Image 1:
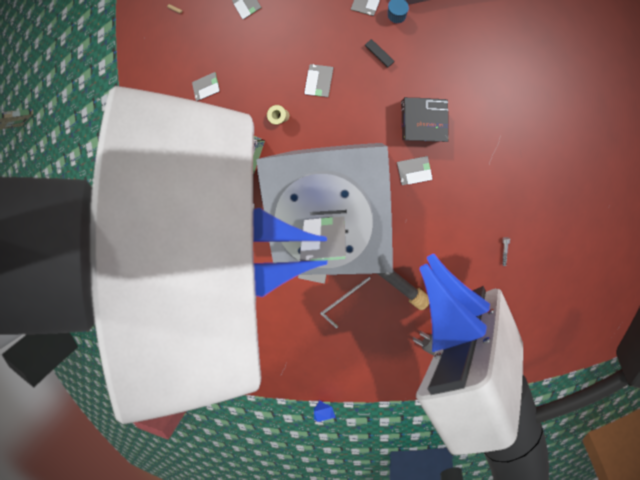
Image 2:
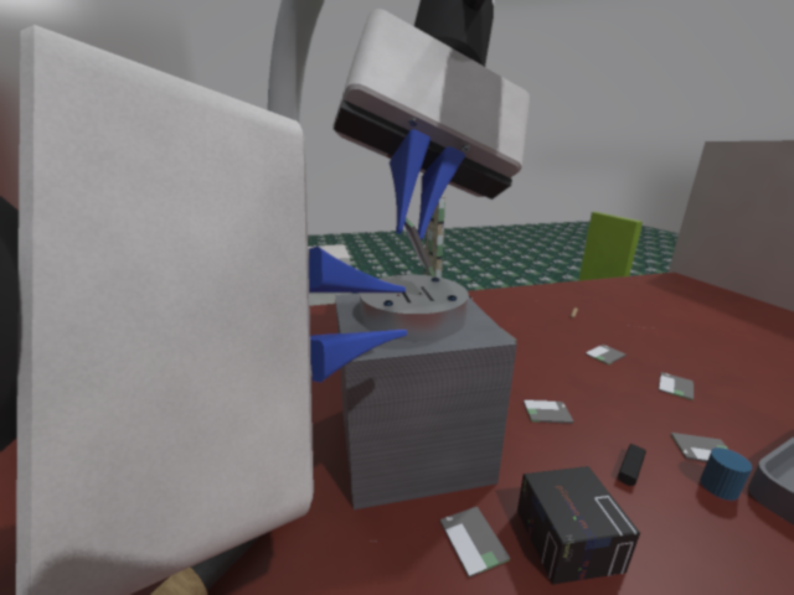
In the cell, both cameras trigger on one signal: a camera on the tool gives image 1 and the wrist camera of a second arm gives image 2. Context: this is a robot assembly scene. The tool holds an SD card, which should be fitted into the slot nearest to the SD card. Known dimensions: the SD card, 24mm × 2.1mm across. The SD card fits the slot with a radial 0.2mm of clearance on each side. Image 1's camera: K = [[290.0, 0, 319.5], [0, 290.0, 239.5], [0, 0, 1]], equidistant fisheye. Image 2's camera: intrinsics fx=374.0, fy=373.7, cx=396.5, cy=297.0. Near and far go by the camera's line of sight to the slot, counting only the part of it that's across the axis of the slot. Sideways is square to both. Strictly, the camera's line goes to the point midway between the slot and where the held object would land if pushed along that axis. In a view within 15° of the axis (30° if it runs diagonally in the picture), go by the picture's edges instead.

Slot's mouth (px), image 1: (328, 212)
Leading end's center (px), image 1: (324, 219)
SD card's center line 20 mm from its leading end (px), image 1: (323, 243)
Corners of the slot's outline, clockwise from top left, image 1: (309, 211), (346, 209), (347, 213), (310, 215)
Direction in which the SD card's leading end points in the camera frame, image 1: [0.04, -0.70, 0.71]
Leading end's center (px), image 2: (427, 268)
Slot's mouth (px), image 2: (426, 293)
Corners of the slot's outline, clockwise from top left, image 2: (419, 286), (423, 286), (434, 300), (430, 301)
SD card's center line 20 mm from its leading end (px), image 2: (415, 239)
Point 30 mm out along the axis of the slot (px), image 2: (428, 244)
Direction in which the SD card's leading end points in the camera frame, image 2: [0.39, 0.79, 0.48]
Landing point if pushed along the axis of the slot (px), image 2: (426, 293)
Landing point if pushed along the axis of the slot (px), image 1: (328, 212)
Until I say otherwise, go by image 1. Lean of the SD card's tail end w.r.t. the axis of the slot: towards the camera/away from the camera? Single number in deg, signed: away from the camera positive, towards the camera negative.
+18.4
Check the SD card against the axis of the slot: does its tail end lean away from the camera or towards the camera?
Away
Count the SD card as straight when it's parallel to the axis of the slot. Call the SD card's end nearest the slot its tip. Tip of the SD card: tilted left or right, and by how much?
Left by 16.7°
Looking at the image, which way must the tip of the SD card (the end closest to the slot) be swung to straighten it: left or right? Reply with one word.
right
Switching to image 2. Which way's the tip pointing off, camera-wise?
Away from the camera.
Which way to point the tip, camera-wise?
Toward the camera.
